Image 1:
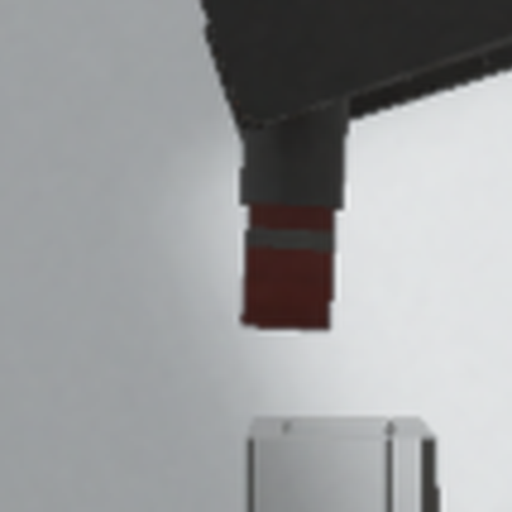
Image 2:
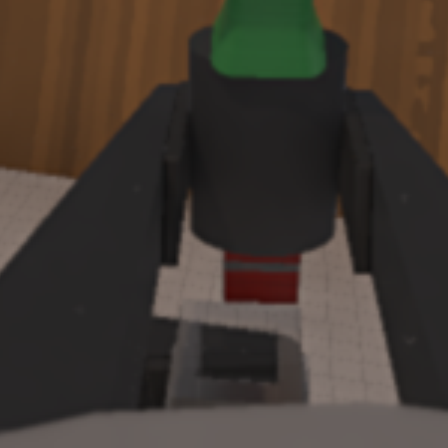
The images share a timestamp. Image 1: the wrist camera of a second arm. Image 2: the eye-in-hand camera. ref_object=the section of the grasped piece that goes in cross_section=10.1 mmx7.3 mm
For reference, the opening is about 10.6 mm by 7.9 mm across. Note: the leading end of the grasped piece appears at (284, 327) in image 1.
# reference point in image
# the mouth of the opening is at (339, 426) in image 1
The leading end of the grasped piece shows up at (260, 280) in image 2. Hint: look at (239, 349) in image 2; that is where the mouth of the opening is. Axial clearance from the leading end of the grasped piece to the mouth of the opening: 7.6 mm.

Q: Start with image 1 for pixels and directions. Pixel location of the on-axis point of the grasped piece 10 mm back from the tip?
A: (291, 204)
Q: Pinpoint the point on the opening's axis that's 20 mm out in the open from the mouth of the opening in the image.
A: (338, 173)
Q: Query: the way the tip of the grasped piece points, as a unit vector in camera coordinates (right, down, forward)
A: [-0.06, 0.99, -0.15]
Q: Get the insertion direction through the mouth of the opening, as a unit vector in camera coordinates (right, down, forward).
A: [0.00, 0.99, -0.16]
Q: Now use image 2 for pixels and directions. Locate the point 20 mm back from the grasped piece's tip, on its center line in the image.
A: (264, 169)
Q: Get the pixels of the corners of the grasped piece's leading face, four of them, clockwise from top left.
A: (226, 256), (294, 259), (296, 305), (224, 302)
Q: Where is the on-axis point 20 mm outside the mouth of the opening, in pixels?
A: (242, 234)
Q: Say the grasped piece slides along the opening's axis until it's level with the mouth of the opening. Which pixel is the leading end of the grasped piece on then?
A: (259, 321)
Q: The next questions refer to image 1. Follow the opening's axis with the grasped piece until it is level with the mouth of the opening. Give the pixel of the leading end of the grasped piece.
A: (284, 423)
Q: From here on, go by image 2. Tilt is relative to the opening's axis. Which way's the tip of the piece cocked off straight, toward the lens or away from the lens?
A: Away
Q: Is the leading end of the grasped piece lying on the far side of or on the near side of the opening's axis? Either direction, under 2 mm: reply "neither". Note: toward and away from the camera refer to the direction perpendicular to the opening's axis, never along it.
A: Far side
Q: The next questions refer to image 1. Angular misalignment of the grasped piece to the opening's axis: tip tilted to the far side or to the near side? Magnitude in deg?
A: 0°
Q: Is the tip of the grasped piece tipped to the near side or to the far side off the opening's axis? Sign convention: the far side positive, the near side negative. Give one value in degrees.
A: 0
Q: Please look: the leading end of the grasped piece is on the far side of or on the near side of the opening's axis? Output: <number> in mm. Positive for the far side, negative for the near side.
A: 2
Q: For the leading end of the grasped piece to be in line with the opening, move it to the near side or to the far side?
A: Near side
